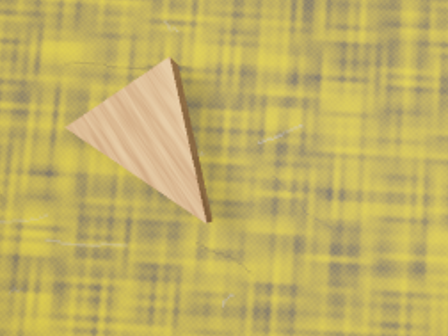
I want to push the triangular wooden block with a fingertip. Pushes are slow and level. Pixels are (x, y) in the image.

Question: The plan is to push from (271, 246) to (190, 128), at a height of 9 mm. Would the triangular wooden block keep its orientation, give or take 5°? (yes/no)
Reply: yes
